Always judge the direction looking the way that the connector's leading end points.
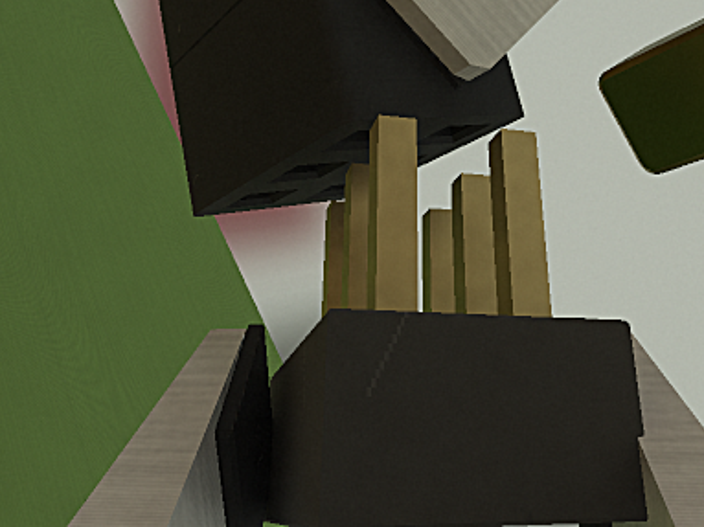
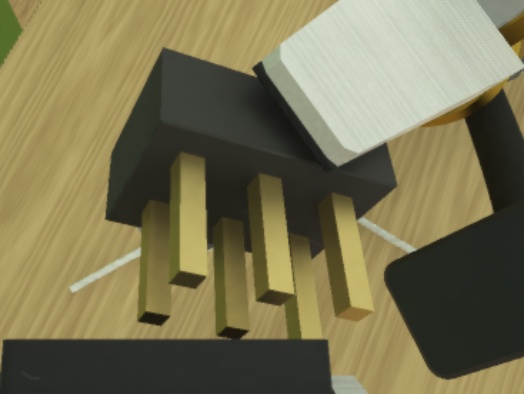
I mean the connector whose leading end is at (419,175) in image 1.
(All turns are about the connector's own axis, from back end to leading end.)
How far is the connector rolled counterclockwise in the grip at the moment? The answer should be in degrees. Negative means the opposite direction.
-16

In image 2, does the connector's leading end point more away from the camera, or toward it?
toward
